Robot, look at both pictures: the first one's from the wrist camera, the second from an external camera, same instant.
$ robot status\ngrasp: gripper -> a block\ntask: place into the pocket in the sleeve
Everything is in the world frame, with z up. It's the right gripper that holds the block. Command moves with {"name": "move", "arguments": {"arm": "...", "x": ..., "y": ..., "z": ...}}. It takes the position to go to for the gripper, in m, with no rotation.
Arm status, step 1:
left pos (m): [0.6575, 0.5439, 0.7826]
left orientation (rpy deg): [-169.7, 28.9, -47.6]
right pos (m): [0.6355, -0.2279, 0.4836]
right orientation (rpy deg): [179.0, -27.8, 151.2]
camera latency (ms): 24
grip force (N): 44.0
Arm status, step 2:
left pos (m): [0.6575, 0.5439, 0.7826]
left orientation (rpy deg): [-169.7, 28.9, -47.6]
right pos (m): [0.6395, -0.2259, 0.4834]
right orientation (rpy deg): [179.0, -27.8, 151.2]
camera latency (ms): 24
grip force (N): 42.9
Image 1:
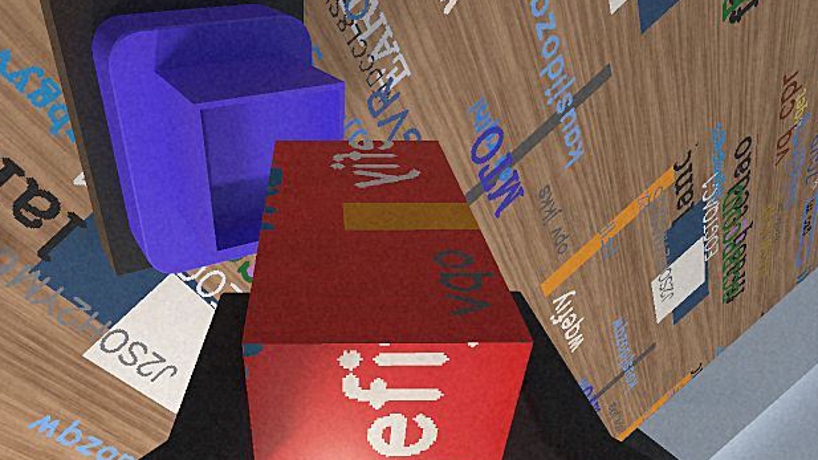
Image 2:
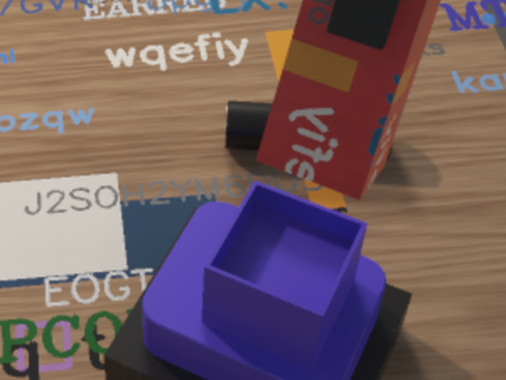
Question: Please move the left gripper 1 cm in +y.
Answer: {"name": "move", "arguments": {"arm": "left", "x": 0.6575, "y": 0.5539, "z": 0.7826}}
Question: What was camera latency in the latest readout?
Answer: 24 ms
